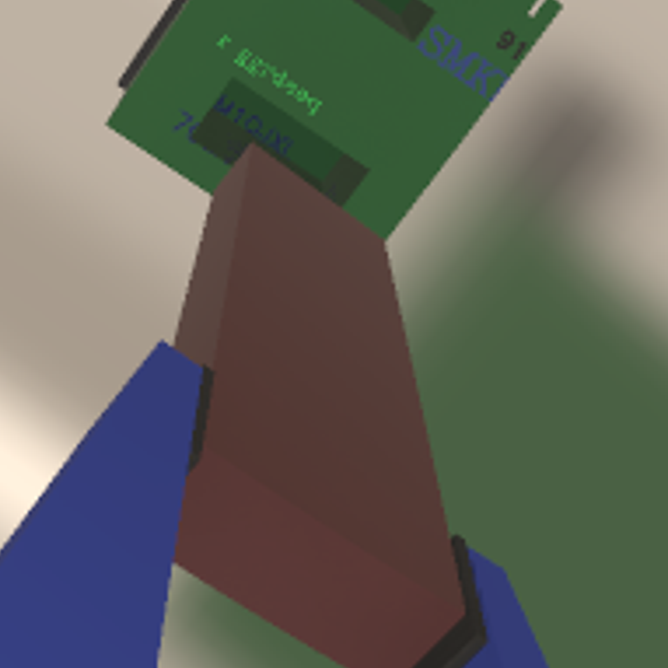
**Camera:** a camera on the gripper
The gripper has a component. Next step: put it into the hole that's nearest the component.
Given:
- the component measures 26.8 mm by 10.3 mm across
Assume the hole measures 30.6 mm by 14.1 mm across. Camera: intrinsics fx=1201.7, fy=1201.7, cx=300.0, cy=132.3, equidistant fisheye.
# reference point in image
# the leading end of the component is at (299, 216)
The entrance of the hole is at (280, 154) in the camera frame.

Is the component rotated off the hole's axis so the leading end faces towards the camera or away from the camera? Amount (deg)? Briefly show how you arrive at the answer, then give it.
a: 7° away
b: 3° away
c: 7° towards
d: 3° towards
Leading end at (299, 216)
50 mm back along its center line: (299, 333)
If it were straight, that would be at (300, 351)
The difference has a component of 17.7 px towards the camera
At about 7.46 px/mm, that's 17.7 / 7.46 = 2.4 mm
Its tail end leans asin(2.4 / 50) = 3° that way, so its leading end points away from the camera
So: b
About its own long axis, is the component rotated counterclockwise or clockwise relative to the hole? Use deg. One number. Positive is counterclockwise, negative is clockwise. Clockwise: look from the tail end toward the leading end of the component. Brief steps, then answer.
Across its leading end, its midline runs from (232, 166) to (365, 264)
Matched to the hole, that would run from (230, 169) to (367, 261)
So it's rolled about 2° clockwise
So: -2
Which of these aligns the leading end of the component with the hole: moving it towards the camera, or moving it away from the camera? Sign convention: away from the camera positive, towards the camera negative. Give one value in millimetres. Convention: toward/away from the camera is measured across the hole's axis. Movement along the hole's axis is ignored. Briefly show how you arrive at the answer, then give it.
Leading end at (299, 216), hole at (280, 154)
Gap along the axis ≈ 28.8 mm
Pushed straight in, it lands at (299, 164)
Its miss has a component of 10.0 px away from the camera
Scale that way ≈ 5.25 px/mm
Offset = 10.0 / 5.25 = 1.9 mm
So: -1.9
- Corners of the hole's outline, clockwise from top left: (232, 76), (370, 170), (325, 229), (189, 138)
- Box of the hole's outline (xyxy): [189, 76, 370, 229]
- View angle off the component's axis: 16°
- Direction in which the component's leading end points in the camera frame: [0.00, -0.22, 0.98]
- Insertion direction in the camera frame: [0.00, -0.26, 0.96]
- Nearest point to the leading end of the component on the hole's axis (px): (277, 204)
